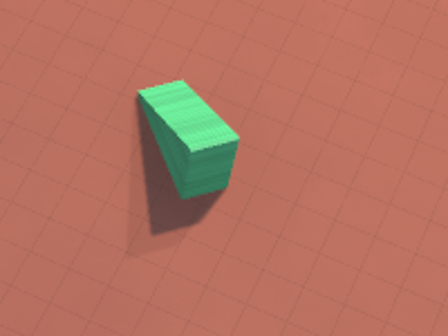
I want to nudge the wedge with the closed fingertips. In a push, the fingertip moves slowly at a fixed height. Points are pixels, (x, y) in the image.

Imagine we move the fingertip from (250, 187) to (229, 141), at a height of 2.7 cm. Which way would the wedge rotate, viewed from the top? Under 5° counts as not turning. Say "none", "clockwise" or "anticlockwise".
anticlockwise
